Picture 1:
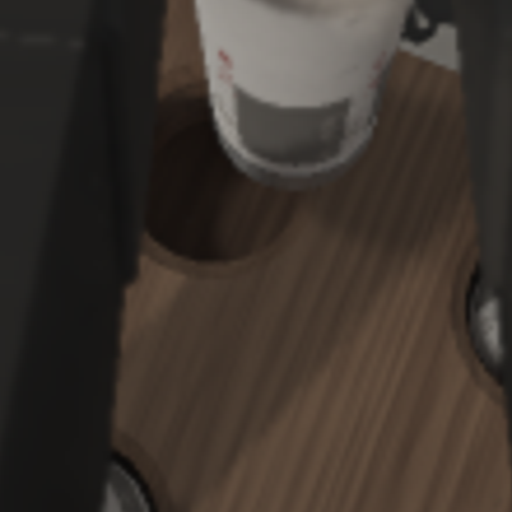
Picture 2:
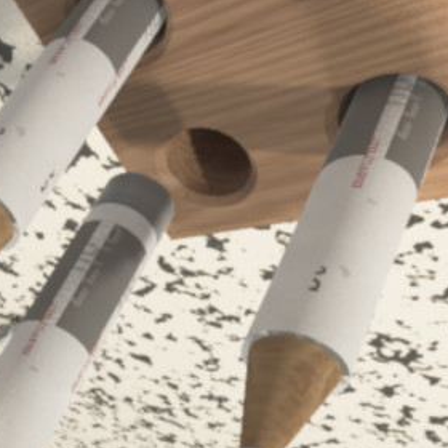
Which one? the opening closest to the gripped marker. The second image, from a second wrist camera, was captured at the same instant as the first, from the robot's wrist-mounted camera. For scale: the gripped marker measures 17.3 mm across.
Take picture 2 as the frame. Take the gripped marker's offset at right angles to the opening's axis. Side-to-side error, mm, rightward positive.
-9.7 mm
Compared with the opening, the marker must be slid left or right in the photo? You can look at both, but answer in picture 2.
Right
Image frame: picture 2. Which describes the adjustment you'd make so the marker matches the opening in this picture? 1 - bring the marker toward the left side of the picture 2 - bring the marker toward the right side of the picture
2
